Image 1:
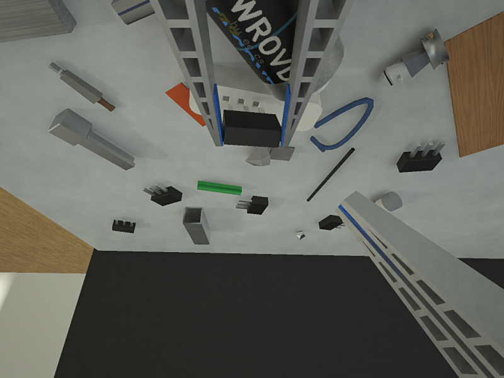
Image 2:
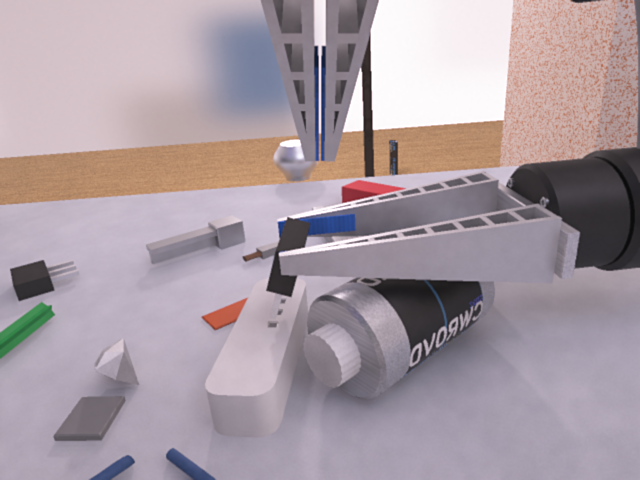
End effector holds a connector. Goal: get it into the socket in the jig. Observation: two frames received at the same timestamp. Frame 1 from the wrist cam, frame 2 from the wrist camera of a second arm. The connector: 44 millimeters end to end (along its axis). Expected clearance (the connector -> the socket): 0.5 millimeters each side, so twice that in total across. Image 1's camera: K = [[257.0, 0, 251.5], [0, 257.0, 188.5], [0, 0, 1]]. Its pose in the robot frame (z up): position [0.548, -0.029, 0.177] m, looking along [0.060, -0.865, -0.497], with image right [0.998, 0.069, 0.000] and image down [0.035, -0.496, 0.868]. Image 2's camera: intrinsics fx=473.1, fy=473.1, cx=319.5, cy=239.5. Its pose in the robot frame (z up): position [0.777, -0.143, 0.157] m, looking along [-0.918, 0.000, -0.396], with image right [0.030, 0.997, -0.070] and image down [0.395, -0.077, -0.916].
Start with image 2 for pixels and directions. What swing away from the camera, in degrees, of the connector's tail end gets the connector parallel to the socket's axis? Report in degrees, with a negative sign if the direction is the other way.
9

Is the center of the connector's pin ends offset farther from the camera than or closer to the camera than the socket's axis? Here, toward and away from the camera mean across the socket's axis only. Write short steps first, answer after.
Image 2: leading end at (276, 303), socket at (277, 312)
Image 1: leading end at (245, 108), socket at (241, 102)
Let g be the gap along the axis, d the offset away from image 2's camera, and s the offset to the right in image 2
s ≈ 0.5 mm
In image 2 it looks 4.7 mm out along the axis: 0.85 g + 0.52 d = 4.7
In image 1 it looks 3.2 mm across the axis (right is positive): -0.99 d - 0.11 s = 3.2
Solving: g = 7.5 mm, d = -3.3 mm
Answer: closer

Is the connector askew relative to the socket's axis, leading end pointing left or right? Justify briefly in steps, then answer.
Leading end at (276, 303)
30 mm back along its center line: (288, 258)
If it were straight, that would be at (270, 253)
The difference has a component of 17.1 px right
At about 1.94 px/mm, that's 17.1 / 1.94 = 8.8 mm
Its tail end leans asin(8.8 / 30) = 17° that way, so its leading end points left
Answer: left

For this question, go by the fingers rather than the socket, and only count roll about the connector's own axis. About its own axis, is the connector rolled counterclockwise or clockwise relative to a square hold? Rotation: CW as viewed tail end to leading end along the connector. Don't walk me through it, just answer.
clockwise
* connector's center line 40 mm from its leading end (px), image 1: (252, 135)
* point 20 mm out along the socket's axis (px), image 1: (240, 120)
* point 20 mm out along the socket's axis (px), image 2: (273, 280)
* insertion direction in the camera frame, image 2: [0.07, 0.92, 0.40]
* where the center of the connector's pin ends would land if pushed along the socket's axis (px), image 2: (278, 315)
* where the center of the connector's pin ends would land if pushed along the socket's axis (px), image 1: (245, 101)
